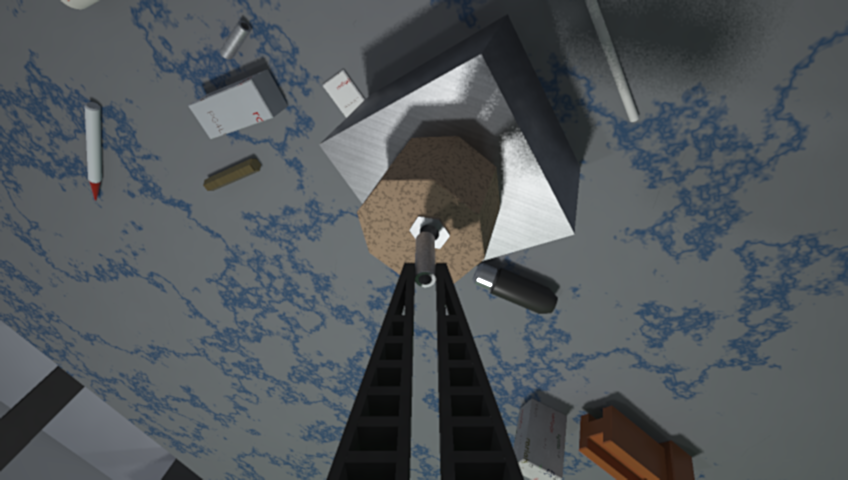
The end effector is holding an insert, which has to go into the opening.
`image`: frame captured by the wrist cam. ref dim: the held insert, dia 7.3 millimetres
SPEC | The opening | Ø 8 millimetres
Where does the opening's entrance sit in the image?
(429, 233)
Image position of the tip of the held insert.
(425, 239)
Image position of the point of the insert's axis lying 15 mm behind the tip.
(425, 264)
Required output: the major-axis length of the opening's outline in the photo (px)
21
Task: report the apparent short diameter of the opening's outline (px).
16
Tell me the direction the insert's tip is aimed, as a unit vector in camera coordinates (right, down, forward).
[0.00, -0.59, 0.81]
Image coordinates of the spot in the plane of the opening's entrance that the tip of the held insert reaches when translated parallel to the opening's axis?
(428, 232)
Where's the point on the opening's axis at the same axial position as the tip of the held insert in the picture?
(426, 239)
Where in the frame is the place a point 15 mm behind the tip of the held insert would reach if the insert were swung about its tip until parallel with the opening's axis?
(412, 265)
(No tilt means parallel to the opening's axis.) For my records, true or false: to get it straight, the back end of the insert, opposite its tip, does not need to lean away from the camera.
False
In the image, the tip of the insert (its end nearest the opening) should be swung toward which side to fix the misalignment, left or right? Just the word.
right
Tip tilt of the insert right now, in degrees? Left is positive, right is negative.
+15°
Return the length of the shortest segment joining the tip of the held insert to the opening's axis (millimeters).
0.3
